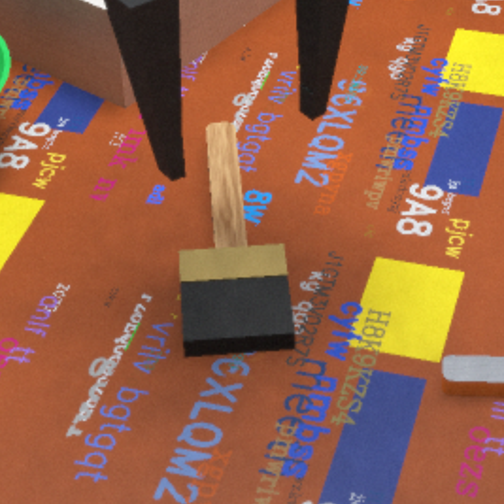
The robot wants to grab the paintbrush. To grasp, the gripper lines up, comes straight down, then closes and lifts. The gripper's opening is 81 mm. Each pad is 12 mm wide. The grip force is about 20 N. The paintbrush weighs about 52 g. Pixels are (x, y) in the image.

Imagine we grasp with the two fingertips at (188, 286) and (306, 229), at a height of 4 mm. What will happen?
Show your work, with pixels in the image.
Way in: a finger hits the paintbrush at (192, 281).
Answer: A finger hits the paintbrush on the way in.
